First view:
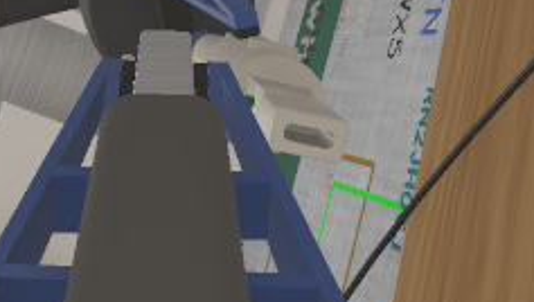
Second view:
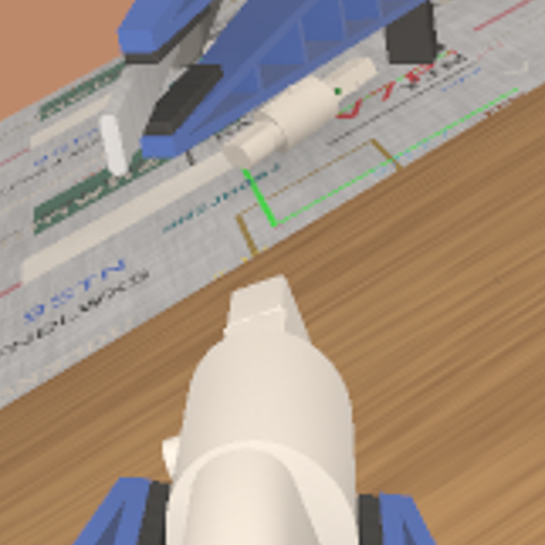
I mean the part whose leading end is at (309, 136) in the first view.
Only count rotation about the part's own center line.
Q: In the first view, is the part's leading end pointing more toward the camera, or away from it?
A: toward

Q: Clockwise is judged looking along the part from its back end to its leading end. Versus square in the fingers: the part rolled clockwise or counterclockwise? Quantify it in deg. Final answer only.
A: counterclockwise, 24.1°

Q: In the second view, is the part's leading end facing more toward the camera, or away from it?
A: away
